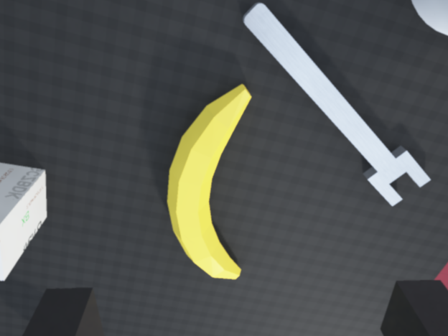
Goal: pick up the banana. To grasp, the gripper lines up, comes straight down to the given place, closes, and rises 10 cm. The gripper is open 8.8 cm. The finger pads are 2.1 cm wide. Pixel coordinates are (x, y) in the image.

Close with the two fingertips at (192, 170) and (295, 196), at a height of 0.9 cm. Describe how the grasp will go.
A finger hits the banana on the way in.
